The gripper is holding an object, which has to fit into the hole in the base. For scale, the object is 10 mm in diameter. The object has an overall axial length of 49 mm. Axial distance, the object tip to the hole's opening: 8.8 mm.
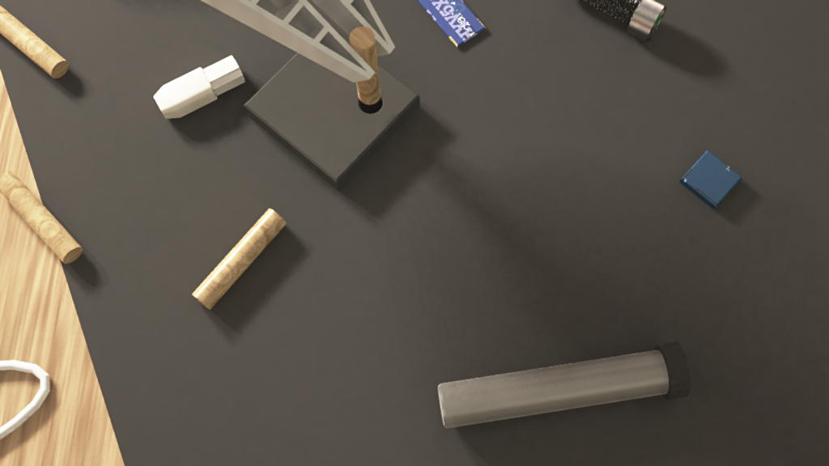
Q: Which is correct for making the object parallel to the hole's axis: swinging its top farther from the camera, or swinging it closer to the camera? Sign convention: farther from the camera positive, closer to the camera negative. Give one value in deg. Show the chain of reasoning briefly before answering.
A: If it were straight, the object would be seen about 26° from end-on
It's seen about 26° from end-on
Its top leans 26 - 26 = 0°
Final answer: 0

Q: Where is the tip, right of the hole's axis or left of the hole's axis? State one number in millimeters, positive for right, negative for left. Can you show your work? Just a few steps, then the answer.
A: Tip at x=369, y=94, hole at x=370, y=102
Gap along the axis ≈ 8.8 mm
Pushed straight in, it lands at x=370, y=103
Its miss has a component of 0.2 px left
Scale that way ≈ 2.24 px/mm
Offset = 0.2 / 2.24 = 0.1 mm
Final answer: -0.1

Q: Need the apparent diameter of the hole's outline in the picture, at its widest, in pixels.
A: 24

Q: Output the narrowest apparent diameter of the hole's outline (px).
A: 22

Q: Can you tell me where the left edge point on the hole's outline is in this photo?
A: x=358, y=104

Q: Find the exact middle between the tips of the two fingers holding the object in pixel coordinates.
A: x=373, y=64

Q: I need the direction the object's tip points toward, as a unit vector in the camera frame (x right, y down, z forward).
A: [0.01, 0.32, 0.95]

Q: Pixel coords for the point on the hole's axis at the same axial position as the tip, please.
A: x=369, y=93
